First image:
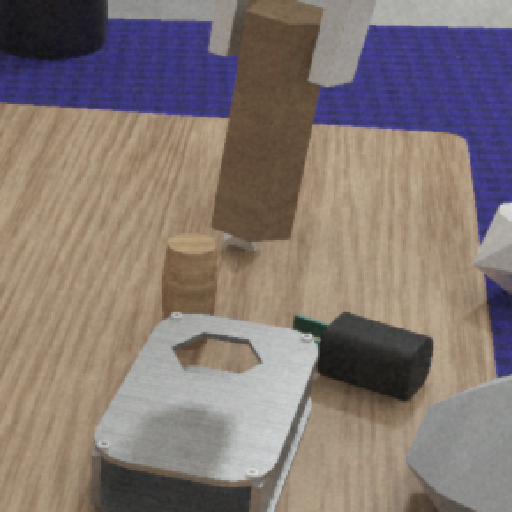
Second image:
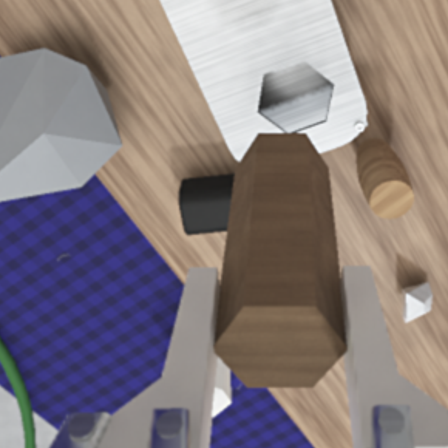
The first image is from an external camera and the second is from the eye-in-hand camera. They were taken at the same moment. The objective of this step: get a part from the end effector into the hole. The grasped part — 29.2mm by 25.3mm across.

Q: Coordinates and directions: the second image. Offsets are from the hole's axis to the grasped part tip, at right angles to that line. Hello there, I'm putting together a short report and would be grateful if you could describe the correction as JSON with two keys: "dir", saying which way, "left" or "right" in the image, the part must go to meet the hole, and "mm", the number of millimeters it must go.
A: {"dir": "right", "mm": 7.6}
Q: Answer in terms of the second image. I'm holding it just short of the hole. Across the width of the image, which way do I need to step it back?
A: To the right.
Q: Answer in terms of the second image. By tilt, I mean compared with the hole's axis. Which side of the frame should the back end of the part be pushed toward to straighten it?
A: Right
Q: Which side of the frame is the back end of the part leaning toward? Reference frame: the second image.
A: Left
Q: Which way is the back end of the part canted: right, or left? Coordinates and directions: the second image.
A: It's canted left.
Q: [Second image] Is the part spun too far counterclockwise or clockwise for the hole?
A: Clockwise
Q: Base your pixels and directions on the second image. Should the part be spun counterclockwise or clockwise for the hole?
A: Counterclockwise
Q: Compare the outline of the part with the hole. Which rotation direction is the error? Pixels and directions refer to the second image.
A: Clockwise
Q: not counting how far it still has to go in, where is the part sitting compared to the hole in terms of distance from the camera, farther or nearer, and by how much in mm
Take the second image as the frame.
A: farther, 2.4 mm
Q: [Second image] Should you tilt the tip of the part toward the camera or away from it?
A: away
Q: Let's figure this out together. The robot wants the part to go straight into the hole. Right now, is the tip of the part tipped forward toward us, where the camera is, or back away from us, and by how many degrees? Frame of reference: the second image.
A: Forward toward us, 5 degrees.
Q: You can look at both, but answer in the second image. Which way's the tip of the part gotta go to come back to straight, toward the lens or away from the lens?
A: Away
